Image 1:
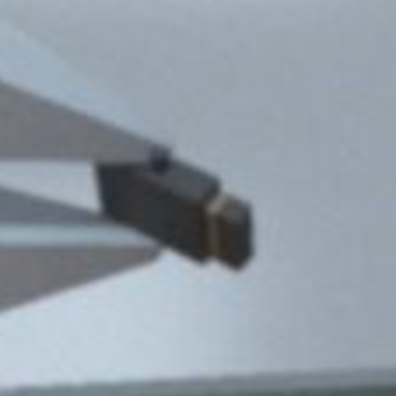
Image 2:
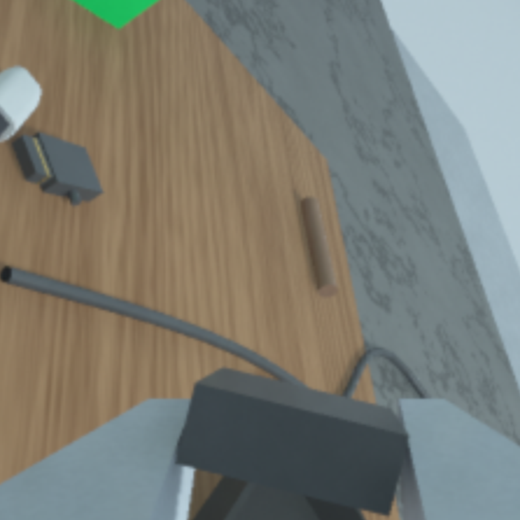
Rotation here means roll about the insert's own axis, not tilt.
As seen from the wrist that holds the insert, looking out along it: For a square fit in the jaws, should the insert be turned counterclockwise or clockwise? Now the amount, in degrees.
counterclockwise, 13.9°

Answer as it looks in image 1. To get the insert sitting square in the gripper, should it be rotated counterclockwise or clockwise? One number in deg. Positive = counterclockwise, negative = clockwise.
-13.9
